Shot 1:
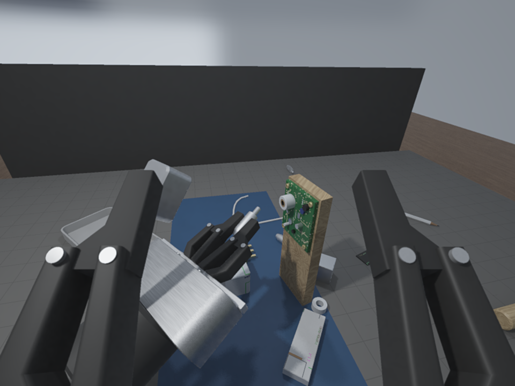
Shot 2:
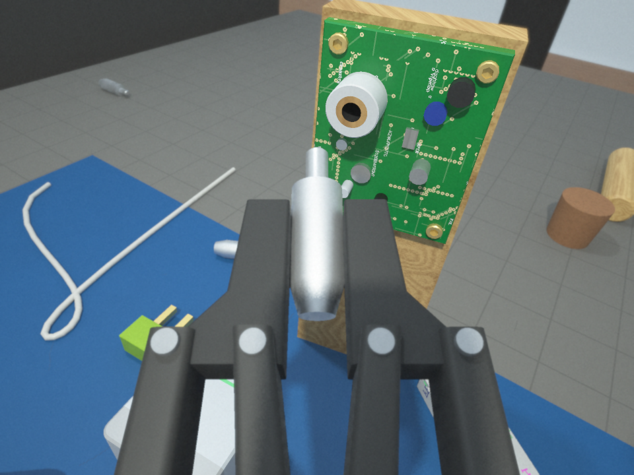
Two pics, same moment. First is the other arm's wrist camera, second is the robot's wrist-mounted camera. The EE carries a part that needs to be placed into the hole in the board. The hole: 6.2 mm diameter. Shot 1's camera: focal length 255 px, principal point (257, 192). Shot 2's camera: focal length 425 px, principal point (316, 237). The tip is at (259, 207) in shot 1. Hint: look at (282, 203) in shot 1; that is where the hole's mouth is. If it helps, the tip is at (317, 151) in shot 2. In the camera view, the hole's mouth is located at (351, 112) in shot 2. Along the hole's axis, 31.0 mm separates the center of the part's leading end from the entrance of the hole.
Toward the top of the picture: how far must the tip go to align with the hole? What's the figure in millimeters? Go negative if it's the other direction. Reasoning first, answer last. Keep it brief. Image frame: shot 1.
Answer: Tip at (259, 207), hole at (282, 203)
Gap along the axis ≈ 31.0 mm
Pushed straight in, it lands at (282, 201)
Its miss has a component of 1.4 px toward the top of the picture
Scale that way ≈ 0.86 px/mm
Offset = 1.4 / 0.86 = 1.6 mm
=> -1.6
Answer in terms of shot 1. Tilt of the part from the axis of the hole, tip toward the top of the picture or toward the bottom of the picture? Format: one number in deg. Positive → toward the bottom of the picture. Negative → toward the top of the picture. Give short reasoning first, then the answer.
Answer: Tip at (259, 207)
20 mm back along its center line: (248, 221)
If it were straight, that would be at (242, 212)
The difference has a component of 10.0 px toward the bottom of the picture
At about 0.93 px/mm, that's 10.0 / 0.93 = 10.8 mm
Its tail end leans asin(10.8 / 20) = 33° that way, so its tip points toward the top of the picture
=> -33
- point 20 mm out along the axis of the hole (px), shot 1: (267, 207)
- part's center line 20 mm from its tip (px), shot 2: (317, 224)
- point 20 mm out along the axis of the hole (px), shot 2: (330, 140)
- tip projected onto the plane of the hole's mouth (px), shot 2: (351, 106)
